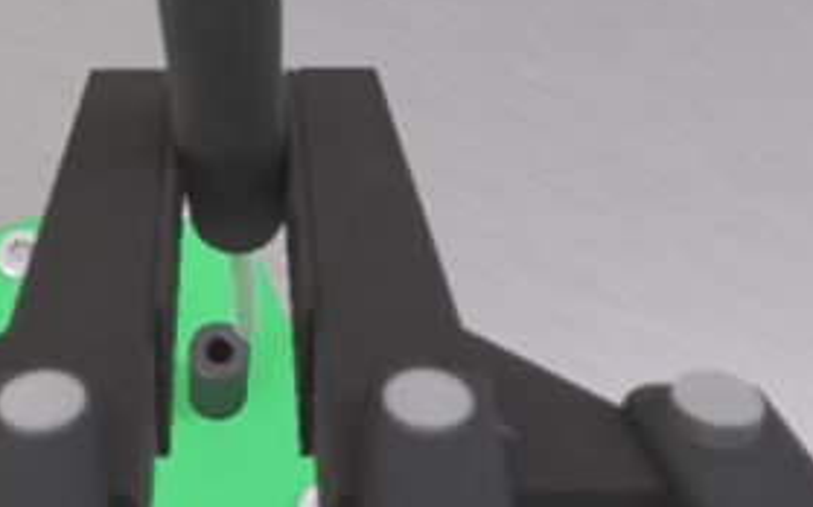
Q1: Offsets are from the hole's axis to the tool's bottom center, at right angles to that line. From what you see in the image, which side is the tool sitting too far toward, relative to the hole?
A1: The right
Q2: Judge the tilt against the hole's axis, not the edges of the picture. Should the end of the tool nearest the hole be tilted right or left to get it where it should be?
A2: left
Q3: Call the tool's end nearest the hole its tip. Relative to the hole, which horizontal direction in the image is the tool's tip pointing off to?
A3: Right
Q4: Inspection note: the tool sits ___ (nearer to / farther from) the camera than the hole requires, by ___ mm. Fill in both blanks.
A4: Nearer to, 3 mm
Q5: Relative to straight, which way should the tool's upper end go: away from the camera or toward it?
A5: Its upper end should go away from the camera.
